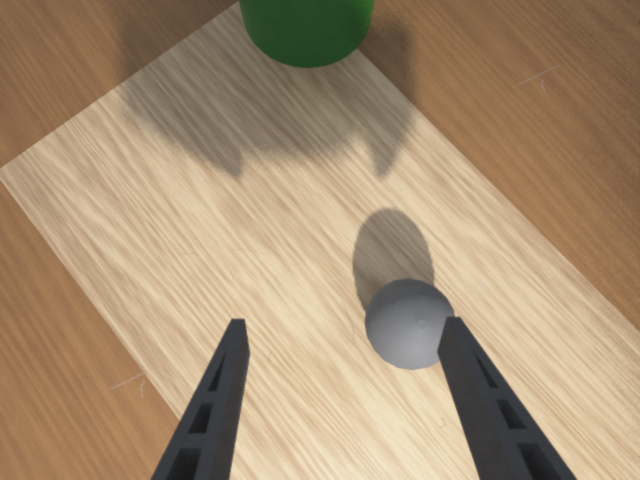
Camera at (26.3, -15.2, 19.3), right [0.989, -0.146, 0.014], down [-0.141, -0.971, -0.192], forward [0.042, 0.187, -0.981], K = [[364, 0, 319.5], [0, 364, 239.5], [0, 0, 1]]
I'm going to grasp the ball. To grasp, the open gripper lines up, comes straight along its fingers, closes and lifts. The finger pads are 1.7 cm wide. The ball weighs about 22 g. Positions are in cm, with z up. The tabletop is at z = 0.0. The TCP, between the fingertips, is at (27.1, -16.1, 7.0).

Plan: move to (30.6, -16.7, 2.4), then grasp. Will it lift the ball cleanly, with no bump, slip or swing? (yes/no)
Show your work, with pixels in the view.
Open fingertips: (343, 332) and (484, 330)
Their height above the table: 2.4 cm
Way in: clear.
The fingers overlap it by 1.6 cm from their tips.
Width at the pads: 3.8 cm
Once gripped, the pads press on it about 15° from head-on.
Weight: about 22 g
Center of mass: (409, 323)
The pads can hold that.
Answer: yes

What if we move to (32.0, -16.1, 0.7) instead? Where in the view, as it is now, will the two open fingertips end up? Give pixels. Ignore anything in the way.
(365, 313) and (491, 312)

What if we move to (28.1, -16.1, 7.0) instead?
(275, 332) and (468, 330)

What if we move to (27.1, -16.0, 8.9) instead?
(235, 339) and (464, 336)

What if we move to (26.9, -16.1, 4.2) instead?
(254, 332) and (413, 331)

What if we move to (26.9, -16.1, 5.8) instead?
(248, 335) and (425, 333)

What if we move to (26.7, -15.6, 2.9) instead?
(253, 320) and (398, 318)

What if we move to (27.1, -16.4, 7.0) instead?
(248, 345) and (443, 343)
